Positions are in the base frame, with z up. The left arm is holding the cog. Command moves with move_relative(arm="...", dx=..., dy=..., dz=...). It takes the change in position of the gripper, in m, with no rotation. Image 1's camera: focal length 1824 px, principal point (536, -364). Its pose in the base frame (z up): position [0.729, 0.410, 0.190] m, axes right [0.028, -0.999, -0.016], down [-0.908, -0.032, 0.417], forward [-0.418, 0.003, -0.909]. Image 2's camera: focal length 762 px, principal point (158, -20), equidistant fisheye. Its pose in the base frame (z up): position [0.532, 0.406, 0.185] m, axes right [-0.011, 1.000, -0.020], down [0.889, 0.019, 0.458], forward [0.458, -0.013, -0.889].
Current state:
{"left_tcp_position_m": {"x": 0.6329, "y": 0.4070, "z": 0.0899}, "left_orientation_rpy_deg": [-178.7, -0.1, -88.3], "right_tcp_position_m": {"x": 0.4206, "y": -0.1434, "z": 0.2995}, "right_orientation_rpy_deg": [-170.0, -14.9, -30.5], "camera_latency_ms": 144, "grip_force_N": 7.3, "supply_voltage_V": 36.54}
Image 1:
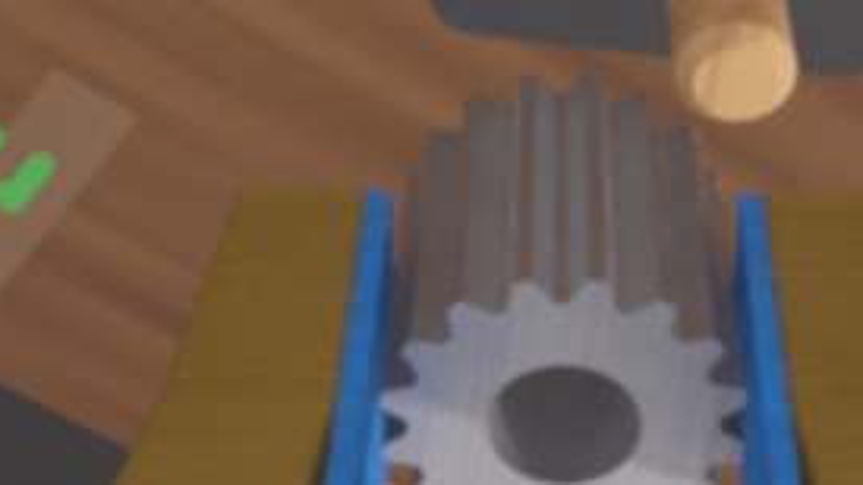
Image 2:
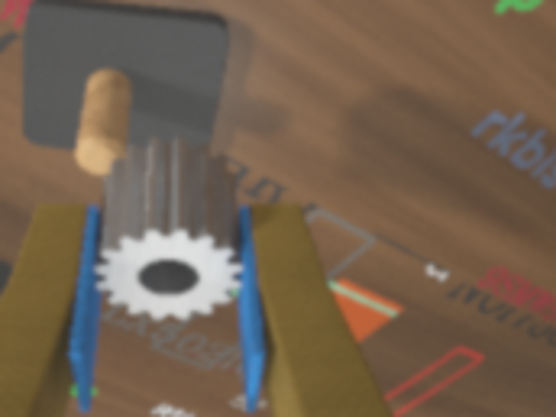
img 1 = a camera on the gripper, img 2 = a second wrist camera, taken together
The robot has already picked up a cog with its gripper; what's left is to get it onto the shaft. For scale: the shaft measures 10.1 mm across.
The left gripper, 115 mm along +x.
move_relative(arm="left", dx=0.1150, dy=0.0000, dz=0.0000)
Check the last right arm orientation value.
[-170.0, -14.9, -30.5]
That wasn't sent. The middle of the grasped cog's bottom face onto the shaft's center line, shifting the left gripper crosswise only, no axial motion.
move_relative(arm="left", dx=0.0036, dy=-0.0141, dz=0.0000)
